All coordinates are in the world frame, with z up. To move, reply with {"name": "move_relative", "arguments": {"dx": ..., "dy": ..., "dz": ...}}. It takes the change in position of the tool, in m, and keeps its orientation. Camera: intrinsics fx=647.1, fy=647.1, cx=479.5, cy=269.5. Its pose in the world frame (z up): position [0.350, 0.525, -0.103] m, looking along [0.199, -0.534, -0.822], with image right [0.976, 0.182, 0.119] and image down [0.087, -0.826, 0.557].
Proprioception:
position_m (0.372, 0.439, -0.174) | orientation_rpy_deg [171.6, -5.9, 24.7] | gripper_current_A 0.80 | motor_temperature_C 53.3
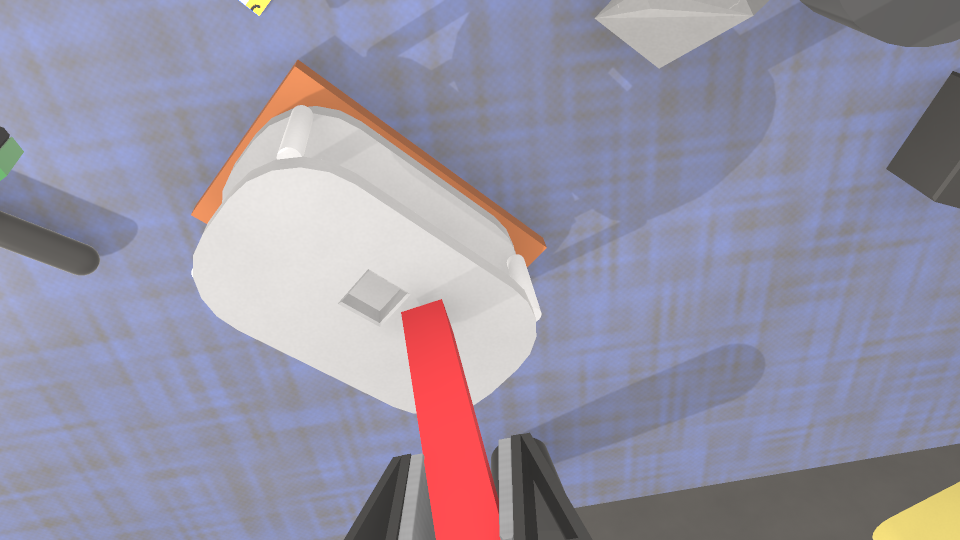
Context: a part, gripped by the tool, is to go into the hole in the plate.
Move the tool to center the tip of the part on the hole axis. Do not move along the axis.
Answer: {"name": "move_relative", "arguments": {"dx": -0.013, "dy": 0.004, "dz": 0.000}}
